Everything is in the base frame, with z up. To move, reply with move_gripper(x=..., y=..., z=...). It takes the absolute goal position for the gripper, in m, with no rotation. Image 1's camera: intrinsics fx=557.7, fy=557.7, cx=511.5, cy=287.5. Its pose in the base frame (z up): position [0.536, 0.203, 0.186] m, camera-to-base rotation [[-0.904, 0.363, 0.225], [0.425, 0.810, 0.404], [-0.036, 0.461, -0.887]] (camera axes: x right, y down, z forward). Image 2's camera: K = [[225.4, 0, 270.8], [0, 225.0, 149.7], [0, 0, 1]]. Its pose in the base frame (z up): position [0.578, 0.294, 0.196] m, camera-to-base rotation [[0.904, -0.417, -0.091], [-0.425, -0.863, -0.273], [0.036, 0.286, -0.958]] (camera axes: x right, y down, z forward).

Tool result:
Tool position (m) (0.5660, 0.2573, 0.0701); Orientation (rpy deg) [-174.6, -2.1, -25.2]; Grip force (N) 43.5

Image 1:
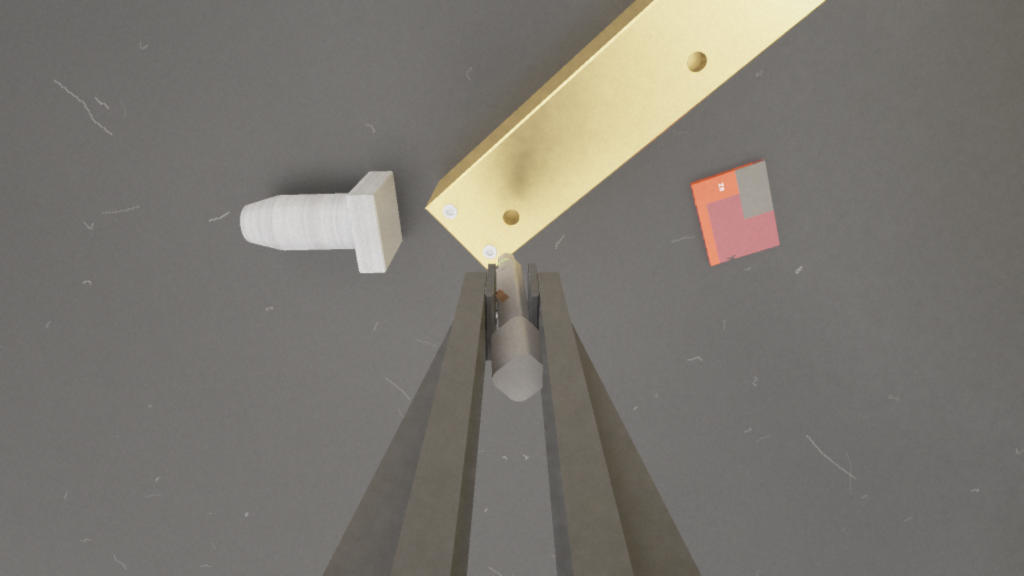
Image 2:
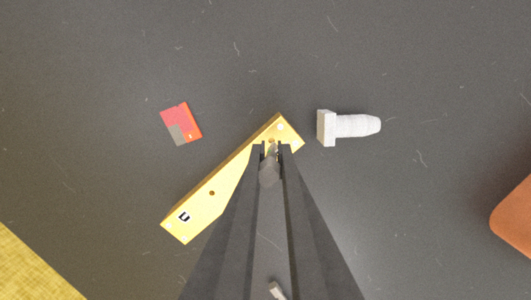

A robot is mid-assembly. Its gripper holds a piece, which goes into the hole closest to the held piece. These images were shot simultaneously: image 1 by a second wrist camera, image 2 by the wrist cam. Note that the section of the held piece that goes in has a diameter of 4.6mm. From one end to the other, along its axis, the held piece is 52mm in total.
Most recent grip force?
43.5 N
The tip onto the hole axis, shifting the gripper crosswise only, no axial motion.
move_gripper(x=0.5644, y=0.2547, z=0.0701)
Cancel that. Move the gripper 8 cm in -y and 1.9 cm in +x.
move_gripper(x=0.5850, y=0.1773, z=0.0701)
